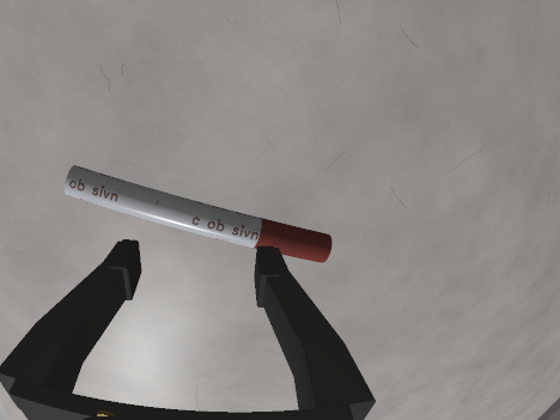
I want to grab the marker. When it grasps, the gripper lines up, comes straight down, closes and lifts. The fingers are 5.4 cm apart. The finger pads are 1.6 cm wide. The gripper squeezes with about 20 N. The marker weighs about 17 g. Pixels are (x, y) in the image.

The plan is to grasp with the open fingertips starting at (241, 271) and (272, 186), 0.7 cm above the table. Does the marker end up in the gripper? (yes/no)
yes
